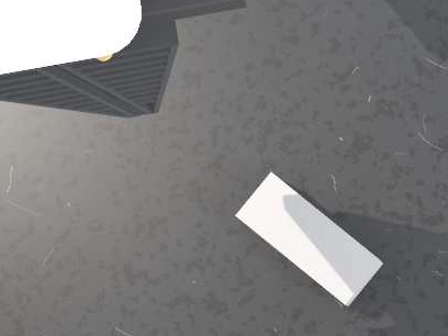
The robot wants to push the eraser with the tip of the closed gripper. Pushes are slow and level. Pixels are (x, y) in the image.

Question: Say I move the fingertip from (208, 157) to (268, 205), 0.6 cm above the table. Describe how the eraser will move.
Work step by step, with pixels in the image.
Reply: In the image, it goes mostly right.
The center of mass is at (310, 240).
The push's line passes through the center of mass.
Pushing right, through the center of mass, slides it with almost no turn.
Answer: It slides along with almost no turn.
